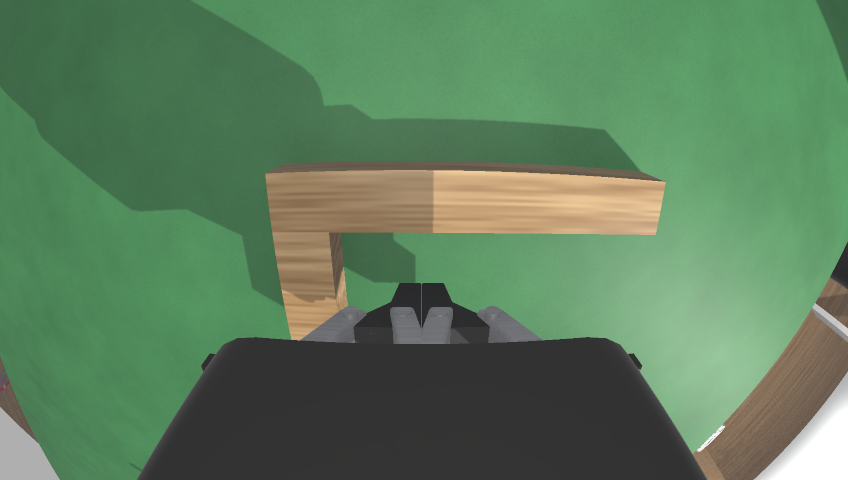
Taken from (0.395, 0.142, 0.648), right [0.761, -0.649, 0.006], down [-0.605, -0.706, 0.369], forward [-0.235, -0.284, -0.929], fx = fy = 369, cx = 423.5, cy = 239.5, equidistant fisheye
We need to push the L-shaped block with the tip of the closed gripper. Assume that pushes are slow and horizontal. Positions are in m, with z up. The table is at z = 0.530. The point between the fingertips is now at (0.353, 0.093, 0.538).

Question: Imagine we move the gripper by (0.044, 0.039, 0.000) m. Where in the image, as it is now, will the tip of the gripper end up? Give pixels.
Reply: (449, 123)

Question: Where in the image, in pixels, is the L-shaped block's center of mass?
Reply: (432, 218)

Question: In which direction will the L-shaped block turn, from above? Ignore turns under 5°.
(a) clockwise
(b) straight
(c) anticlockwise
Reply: b

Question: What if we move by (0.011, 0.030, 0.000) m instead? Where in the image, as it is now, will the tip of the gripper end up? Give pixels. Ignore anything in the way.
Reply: (384, 213)

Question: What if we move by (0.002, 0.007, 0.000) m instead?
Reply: (412, 279)

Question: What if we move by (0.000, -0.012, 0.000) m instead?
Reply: (444, 319)

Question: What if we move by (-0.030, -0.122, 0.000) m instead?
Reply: (526, 468)
